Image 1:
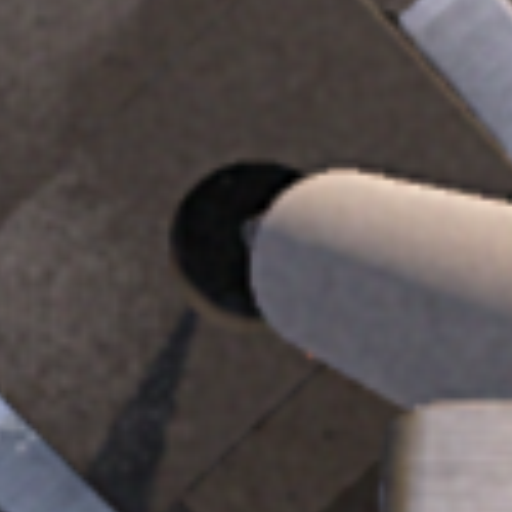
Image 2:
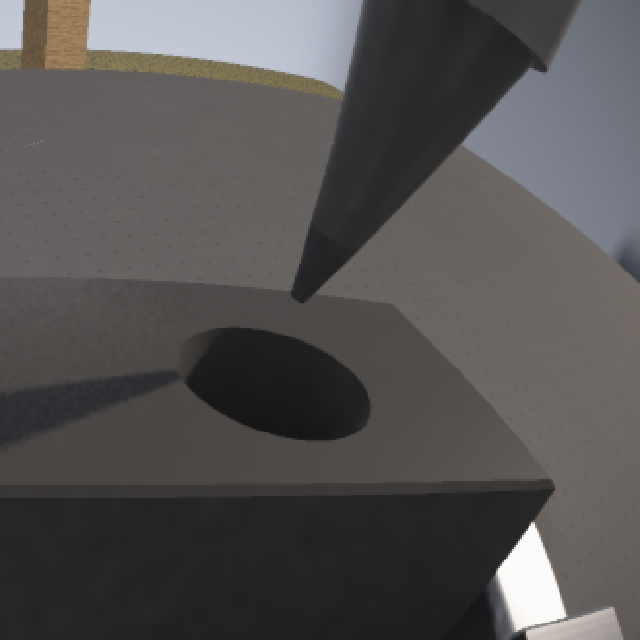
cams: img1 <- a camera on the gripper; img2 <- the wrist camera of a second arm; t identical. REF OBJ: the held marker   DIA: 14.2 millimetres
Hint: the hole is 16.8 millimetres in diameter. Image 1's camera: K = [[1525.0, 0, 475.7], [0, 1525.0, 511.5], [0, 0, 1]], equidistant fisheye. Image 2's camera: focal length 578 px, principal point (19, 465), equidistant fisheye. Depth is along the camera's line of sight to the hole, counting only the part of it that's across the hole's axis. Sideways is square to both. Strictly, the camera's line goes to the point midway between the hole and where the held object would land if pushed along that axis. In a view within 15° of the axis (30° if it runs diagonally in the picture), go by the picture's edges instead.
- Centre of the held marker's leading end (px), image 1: (249, 230)
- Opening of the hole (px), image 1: (255, 247)
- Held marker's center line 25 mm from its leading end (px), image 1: (337, 263)
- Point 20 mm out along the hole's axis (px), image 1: (252, 272)
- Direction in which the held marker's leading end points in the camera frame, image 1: [-0.41, -0.27, 0.87]
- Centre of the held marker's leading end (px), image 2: (297, 297)
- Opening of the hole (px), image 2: (276, 376)
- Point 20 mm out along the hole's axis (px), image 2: (331, 129)
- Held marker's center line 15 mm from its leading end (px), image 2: (389, 136)
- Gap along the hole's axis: 6 mm
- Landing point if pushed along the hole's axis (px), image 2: (280, 364)
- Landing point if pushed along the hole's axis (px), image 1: (250, 224)
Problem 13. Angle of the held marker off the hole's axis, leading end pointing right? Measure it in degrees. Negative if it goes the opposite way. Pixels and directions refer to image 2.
-16
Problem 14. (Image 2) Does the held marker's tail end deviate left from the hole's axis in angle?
No
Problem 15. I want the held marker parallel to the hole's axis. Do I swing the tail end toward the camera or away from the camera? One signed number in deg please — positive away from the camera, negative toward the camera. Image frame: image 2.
5
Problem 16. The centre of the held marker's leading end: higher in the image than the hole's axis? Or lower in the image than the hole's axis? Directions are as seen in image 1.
Higher
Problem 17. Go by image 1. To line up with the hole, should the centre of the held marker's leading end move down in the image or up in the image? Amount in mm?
Down, 2 mm
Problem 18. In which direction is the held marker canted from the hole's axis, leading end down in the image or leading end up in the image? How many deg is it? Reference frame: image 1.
Up, 1 degree
